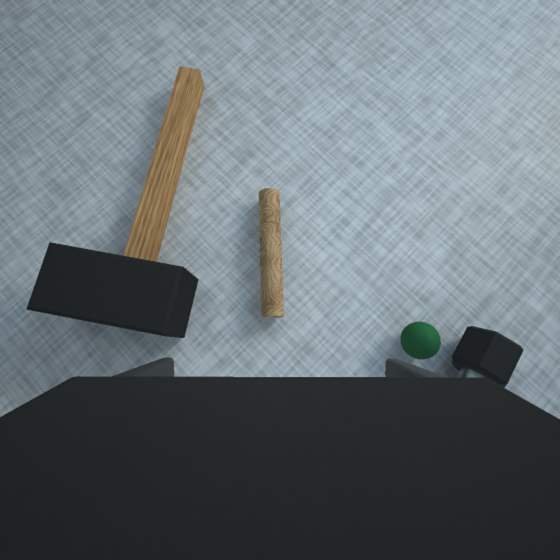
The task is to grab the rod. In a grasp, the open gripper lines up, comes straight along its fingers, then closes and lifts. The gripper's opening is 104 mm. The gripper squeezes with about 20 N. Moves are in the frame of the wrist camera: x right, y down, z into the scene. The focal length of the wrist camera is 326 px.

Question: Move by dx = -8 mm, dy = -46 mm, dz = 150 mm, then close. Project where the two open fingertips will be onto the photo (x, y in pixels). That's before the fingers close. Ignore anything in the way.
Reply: (216, 277) and (325, 277)

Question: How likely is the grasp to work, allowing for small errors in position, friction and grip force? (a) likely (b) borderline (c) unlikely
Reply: a

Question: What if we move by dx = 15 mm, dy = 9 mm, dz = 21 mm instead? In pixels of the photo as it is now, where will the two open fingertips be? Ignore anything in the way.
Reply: (212, 374) and (399, 375)

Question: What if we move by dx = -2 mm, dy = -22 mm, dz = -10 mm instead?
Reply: (163, 325) and (388, 326)
